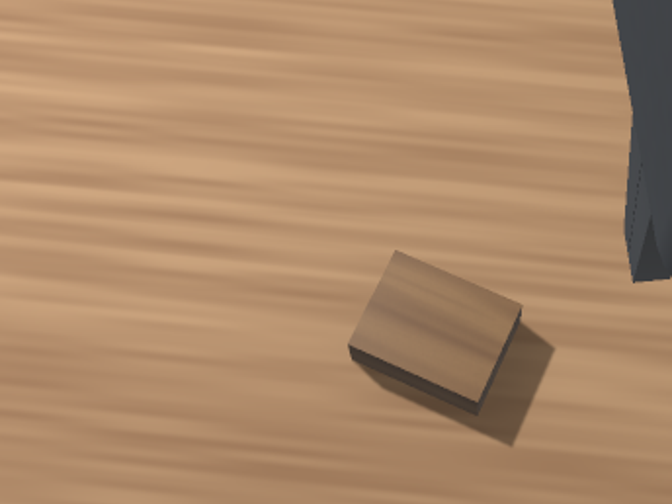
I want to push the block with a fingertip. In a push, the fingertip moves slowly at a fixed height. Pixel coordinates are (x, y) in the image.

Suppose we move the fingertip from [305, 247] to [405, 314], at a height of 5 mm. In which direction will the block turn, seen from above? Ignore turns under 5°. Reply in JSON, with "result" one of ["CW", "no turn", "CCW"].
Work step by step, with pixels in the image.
In the image, it goes mostly right.
The center of mass is at [436, 332].
The push's line passes through the center of mass.
Pushing right, through the center of mass, slides it with almost no turn.
Answer: {"result": "no turn"}
